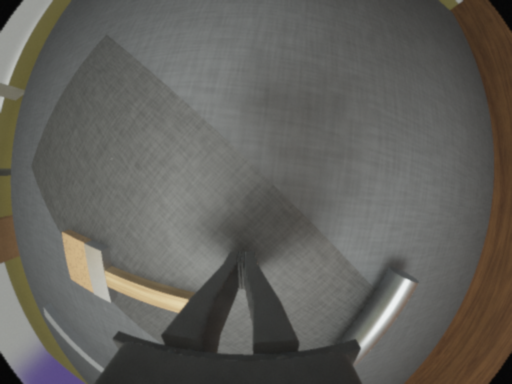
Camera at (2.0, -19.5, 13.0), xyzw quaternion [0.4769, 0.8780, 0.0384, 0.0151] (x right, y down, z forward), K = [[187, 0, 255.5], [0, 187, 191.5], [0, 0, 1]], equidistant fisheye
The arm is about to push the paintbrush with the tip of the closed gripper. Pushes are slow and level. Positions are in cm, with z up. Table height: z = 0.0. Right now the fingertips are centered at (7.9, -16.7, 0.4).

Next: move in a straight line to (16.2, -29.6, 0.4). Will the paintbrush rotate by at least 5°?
Yes.

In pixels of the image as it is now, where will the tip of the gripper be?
(90, 246)

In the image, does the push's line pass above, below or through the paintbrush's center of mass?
Above it
